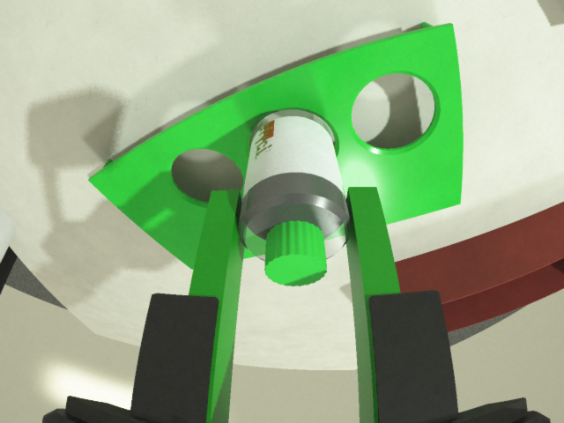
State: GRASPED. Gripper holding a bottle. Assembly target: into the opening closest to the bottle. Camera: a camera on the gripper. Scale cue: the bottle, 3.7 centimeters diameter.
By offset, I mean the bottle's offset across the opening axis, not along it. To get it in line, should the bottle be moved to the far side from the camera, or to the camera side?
To the far side from the camera, 8 mm.
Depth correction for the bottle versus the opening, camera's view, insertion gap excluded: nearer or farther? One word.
farther
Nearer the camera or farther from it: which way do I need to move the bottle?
Farther from it.
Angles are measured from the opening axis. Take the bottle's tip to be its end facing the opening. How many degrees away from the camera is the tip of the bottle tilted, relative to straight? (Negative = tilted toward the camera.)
2.2°
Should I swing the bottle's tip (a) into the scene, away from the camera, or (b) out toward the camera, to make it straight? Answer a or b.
b
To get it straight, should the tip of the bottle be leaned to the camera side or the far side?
Lean it 2.2° to the camera side.
